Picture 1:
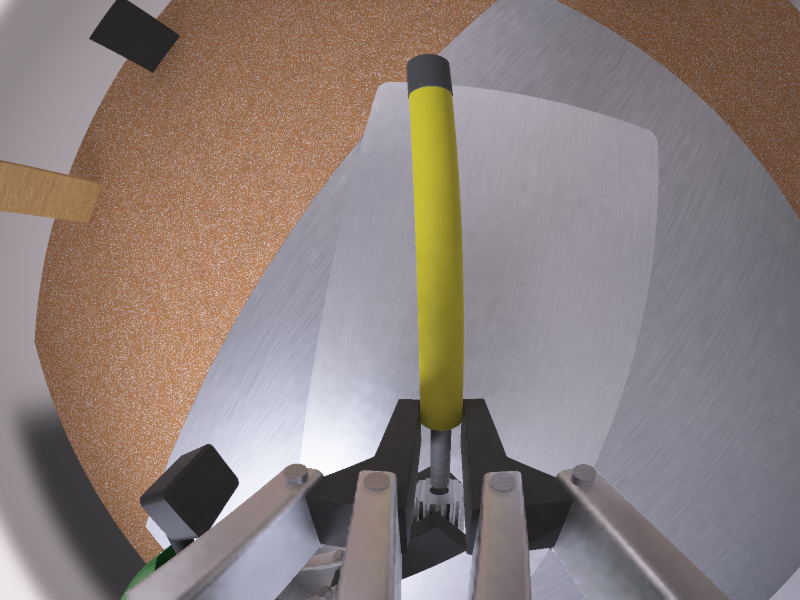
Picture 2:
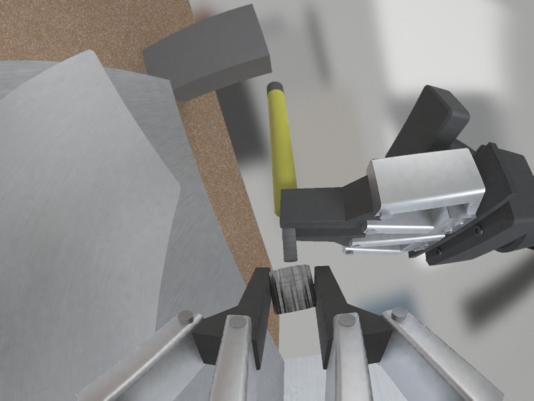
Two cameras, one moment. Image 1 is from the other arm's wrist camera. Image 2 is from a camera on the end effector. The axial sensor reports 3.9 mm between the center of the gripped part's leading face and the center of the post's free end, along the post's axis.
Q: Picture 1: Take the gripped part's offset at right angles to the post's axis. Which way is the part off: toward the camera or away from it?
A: Away from the camera, 1.1 mm.

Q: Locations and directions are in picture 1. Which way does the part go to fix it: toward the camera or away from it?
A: Toward the camera, 1.1 mm.

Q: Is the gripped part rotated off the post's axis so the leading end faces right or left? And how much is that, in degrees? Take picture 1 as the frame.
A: 0°

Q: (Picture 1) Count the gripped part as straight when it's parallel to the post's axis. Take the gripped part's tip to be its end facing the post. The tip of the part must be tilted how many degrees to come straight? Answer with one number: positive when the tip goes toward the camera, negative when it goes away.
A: +8°

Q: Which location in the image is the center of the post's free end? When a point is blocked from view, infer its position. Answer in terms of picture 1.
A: (439, 482)

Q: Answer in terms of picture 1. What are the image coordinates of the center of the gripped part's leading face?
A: (439, 490)

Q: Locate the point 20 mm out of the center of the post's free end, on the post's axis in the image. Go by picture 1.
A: (438, 527)

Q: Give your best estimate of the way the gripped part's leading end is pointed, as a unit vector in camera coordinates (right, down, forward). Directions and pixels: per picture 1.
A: [-0.01, -1.00, 0.01]

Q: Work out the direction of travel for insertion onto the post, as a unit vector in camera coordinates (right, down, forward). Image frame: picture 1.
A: [-0.04, -0.99, -0.12]

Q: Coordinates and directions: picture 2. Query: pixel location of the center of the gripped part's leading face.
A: (288, 270)

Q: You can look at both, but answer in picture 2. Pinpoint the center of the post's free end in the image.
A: (290, 260)

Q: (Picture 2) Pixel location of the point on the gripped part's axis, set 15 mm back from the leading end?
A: (295, 307)

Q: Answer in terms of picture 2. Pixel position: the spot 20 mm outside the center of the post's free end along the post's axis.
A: (293, 310)

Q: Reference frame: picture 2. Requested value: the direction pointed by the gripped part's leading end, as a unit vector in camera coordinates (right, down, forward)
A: [-0.17, -0.87, 0.47]

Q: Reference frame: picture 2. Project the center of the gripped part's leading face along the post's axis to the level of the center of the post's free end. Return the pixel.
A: (287, 261)

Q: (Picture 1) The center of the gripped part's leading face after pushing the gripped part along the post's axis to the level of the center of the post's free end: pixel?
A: (439, 480)

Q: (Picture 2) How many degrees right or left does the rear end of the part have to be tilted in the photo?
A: 8° left.

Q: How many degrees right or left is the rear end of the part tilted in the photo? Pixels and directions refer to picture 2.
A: 8° right.
